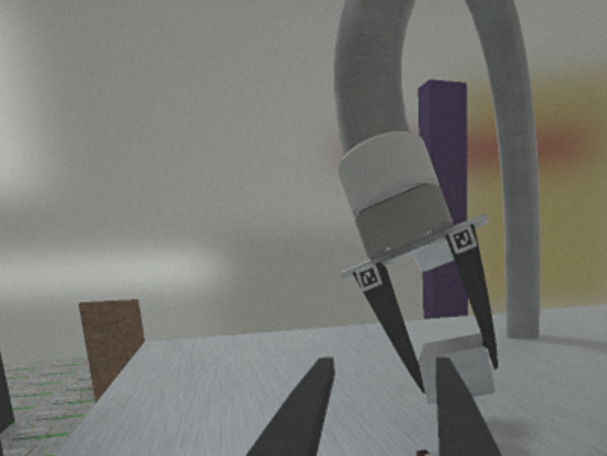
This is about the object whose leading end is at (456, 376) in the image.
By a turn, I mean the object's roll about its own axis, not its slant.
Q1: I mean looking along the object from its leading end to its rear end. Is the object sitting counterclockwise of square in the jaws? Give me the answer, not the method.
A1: No
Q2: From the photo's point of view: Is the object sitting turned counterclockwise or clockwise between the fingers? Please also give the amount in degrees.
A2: Clockwise, 9.9 degrees
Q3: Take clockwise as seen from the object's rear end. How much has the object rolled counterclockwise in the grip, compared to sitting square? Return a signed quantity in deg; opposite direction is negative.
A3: 9.9
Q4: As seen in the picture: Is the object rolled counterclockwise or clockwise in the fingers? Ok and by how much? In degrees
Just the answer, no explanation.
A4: Clockwise, 9.9 degrees
